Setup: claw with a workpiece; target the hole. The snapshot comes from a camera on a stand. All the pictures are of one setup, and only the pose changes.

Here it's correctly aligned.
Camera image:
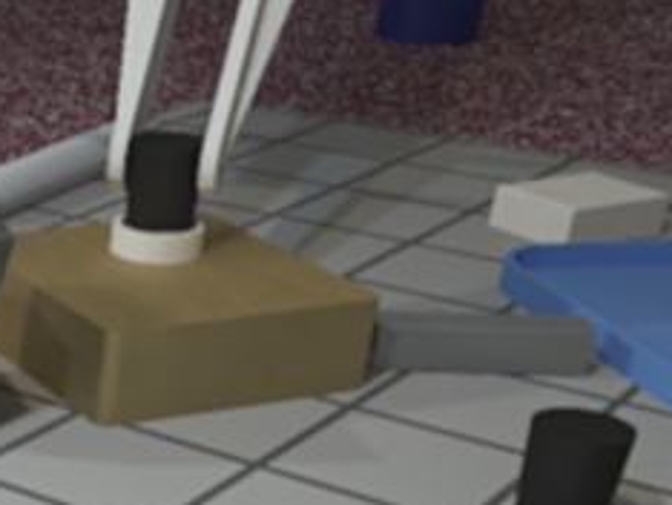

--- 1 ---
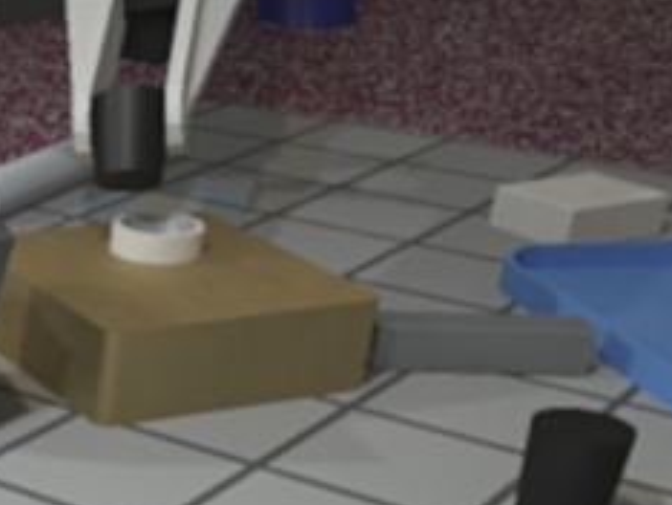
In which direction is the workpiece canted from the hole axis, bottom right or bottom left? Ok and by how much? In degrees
Right, 5.5 degrees
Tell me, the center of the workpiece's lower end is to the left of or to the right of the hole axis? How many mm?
Left, 11 mm
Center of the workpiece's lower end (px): (128,181)
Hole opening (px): (158,223)
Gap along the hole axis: 14 mm

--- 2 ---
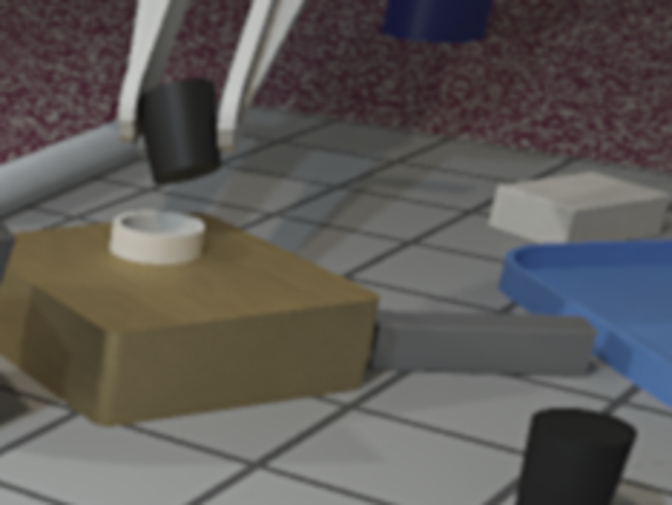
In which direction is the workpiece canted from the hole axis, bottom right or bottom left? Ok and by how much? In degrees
Right, 15.8 degrees
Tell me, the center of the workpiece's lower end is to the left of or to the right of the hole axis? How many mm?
Right, 7 mm
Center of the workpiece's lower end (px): (187,174)
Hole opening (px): (158,223)
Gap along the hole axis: 15 mm

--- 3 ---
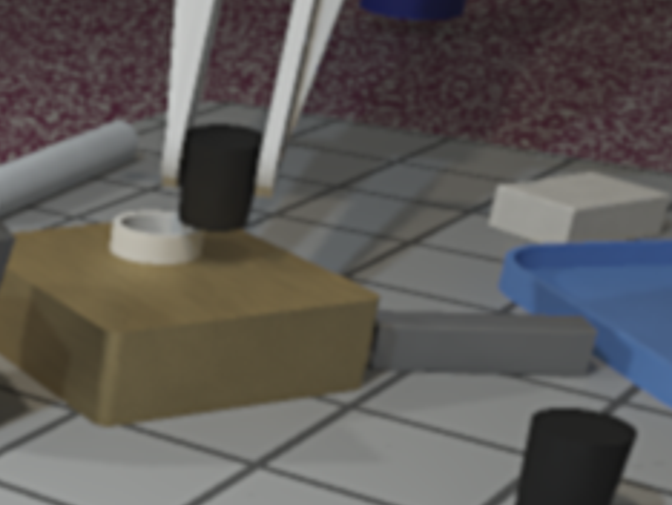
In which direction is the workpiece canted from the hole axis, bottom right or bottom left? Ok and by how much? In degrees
Left, 0.3 degrees
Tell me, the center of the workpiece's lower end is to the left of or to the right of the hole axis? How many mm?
Right, 16 mm
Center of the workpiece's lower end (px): (212,220)
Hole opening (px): (158,223)
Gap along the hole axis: 5 mm

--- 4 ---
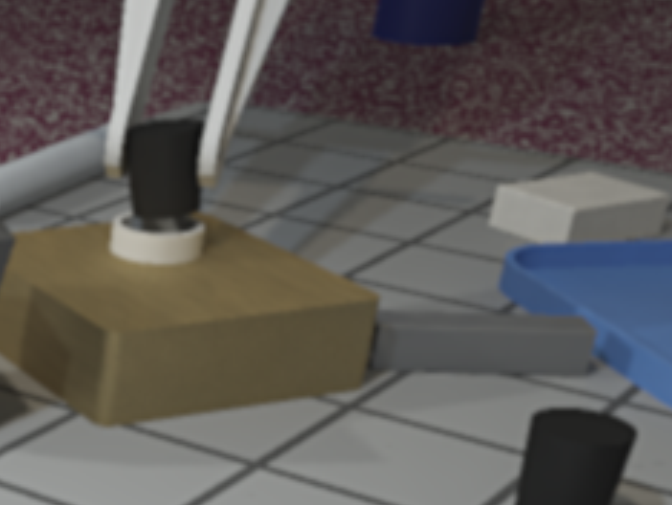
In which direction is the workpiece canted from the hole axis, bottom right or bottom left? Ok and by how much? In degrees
Right, 8.6 degrees
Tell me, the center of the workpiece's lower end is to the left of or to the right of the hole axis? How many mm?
Right, 2 mm
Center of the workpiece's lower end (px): (166,210)
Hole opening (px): (158,223)
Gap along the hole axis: 4 mm

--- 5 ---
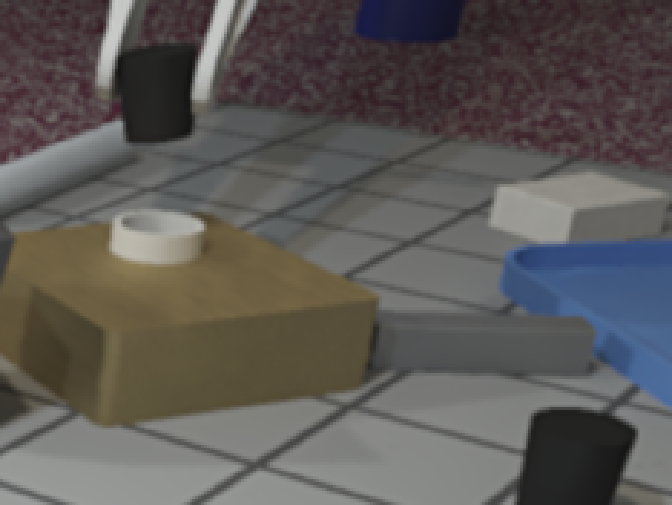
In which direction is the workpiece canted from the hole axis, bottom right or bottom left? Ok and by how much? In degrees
Right, 9.9 degrees
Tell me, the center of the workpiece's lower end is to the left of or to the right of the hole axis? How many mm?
Left, 3 mm
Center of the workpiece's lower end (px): (159,136)
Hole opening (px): (158,223)
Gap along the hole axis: 25 mm

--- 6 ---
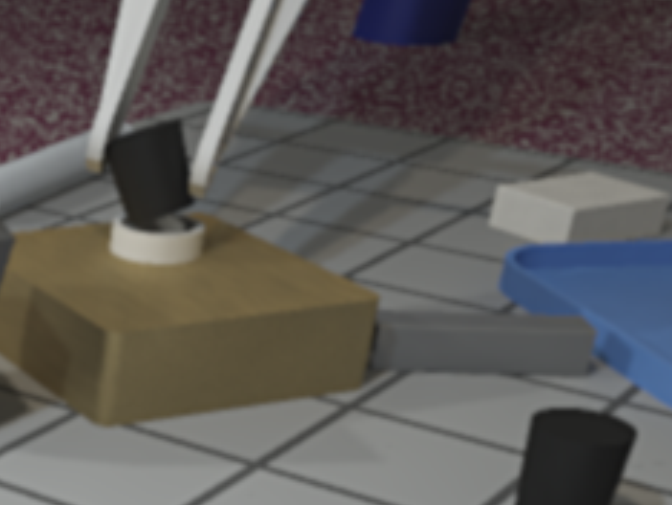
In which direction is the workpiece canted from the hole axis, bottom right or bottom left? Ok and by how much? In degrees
Right, 20.8 degrees
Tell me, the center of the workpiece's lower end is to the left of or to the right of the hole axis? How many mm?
0 mm
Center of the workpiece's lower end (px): (161,213)
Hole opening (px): (158,223)
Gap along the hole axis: 5 mm

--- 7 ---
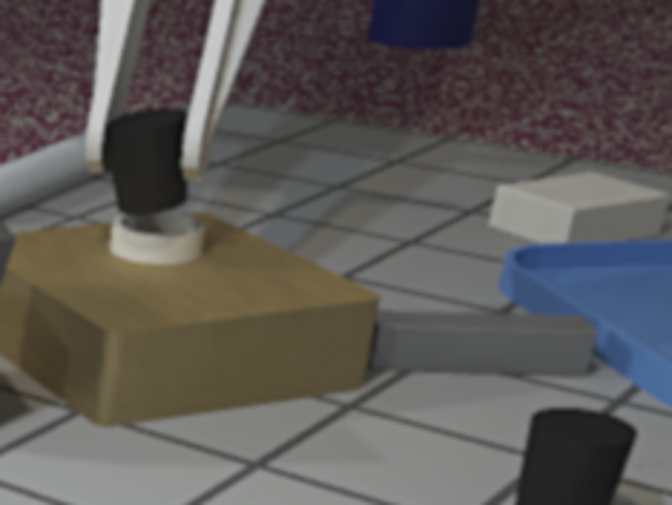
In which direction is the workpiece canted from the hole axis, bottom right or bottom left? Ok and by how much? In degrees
Right, 11.5 degrees
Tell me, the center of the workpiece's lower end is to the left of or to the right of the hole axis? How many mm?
Left, 3 mm
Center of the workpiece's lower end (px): (152,204)
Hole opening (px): (158,223)
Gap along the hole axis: 9 mm
